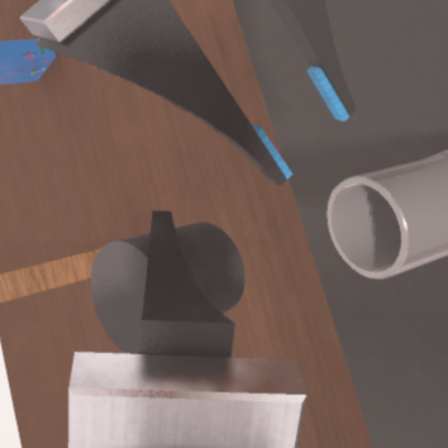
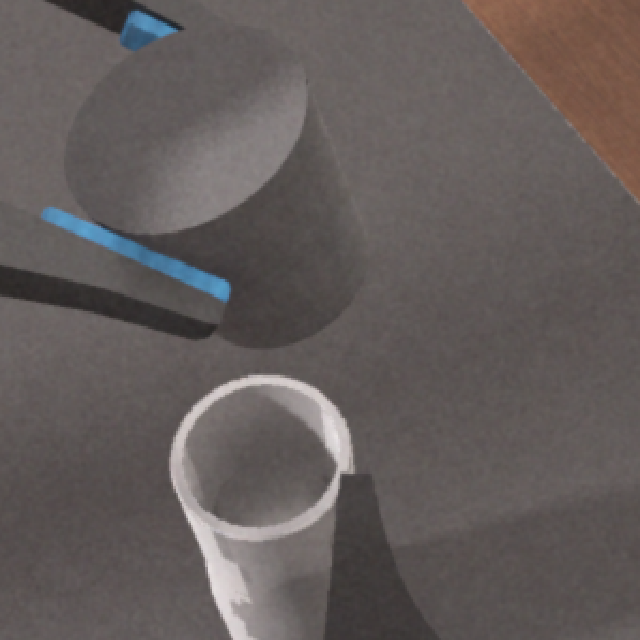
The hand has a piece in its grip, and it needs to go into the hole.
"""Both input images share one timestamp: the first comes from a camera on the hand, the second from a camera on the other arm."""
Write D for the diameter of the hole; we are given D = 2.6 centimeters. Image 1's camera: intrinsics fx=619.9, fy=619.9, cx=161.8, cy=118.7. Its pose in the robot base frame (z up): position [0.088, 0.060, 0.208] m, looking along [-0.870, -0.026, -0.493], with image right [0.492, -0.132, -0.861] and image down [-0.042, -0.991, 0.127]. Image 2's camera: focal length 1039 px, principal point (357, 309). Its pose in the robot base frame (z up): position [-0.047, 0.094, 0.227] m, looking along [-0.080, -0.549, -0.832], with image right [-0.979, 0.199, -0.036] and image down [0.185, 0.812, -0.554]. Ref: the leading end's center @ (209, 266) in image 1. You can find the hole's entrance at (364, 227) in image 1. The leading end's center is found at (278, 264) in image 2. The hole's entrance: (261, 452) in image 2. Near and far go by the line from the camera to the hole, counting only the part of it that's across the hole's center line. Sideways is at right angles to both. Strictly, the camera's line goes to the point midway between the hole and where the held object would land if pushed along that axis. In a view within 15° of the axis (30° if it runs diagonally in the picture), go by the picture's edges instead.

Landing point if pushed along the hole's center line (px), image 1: (343, 226)
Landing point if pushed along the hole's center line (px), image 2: (308, 440)
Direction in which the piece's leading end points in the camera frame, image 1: [0.71, -0.09, 0.70]

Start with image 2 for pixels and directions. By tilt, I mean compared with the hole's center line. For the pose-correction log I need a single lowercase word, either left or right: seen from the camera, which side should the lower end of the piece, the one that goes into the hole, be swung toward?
left

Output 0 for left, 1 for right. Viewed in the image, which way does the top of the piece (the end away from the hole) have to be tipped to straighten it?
1
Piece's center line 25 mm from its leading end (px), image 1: (139, 294)
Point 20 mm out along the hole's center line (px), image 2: (245, 393)

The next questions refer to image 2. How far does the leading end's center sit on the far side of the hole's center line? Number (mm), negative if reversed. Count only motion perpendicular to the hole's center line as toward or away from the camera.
0
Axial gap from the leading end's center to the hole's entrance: 49 mm
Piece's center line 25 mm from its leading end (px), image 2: (197, 144)
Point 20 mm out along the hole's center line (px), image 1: (313, 243)
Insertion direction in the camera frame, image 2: [0.04, 0.55, 0.83]
